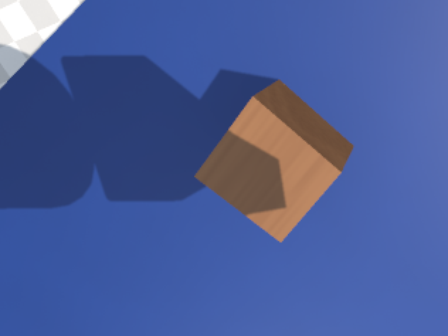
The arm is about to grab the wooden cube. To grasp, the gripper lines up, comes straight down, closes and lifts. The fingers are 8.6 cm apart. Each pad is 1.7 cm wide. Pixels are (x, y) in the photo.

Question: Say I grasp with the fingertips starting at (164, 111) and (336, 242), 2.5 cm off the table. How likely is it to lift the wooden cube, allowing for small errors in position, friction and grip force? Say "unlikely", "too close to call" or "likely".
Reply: likely
